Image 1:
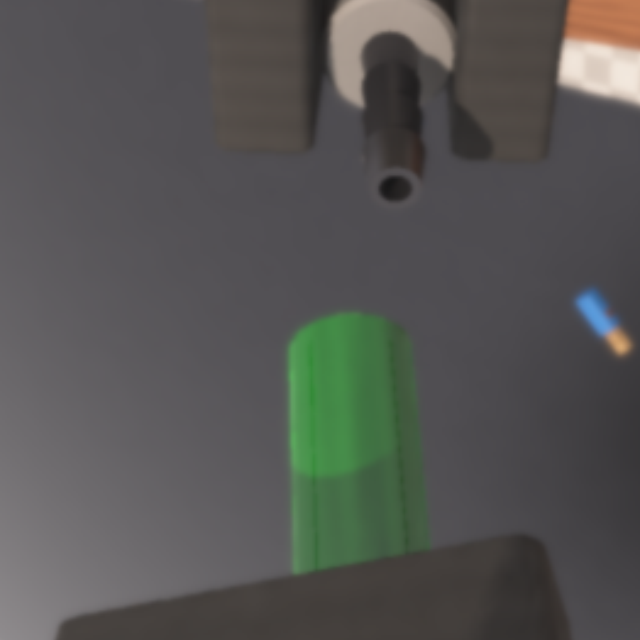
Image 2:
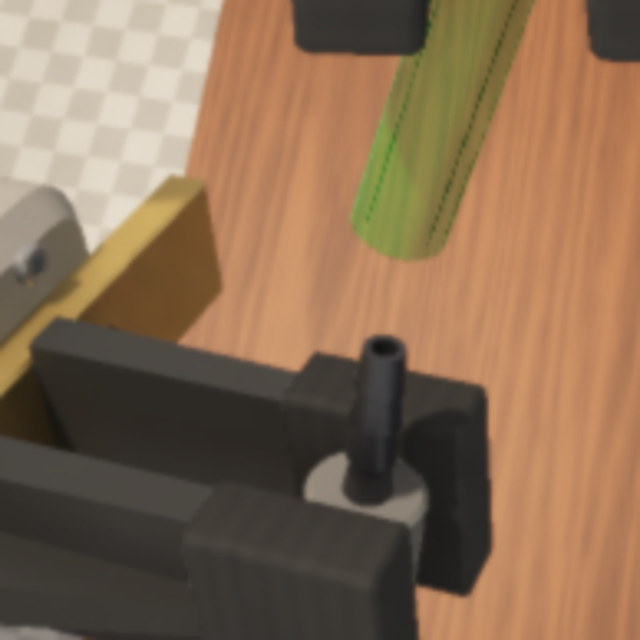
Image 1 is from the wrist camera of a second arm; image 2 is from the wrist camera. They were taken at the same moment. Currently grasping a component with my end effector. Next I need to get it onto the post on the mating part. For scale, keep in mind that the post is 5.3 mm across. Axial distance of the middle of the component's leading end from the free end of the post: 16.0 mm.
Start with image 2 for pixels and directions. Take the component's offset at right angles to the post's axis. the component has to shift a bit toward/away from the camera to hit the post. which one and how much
away, 4 mm
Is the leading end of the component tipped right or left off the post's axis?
left
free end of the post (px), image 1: [395, 188]
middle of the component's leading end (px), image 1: [350, 346]
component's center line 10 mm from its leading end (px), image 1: [357, 475]
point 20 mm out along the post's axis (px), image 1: [403, 379]
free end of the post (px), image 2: [384, 347]
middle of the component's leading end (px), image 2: [397, 231]
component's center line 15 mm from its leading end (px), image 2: [447, 85]
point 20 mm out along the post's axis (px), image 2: [406, 170]
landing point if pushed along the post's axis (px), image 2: [380, 372]
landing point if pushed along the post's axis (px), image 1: [350, 198]
